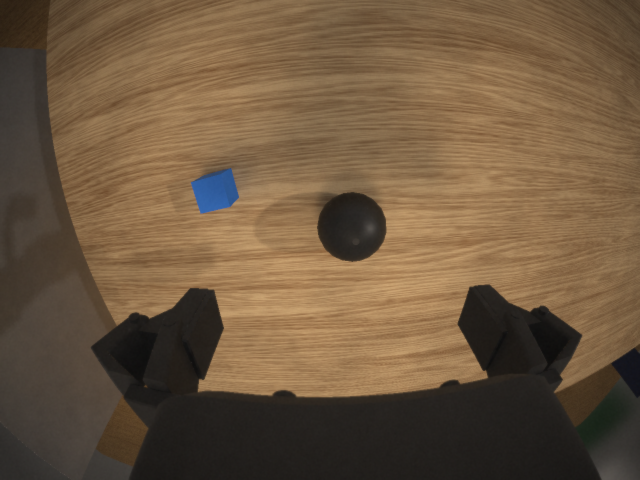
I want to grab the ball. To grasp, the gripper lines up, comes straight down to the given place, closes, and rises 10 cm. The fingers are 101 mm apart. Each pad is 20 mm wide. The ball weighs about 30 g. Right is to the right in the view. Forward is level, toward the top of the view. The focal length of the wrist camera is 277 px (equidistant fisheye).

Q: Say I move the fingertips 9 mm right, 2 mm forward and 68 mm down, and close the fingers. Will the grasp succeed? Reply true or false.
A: false
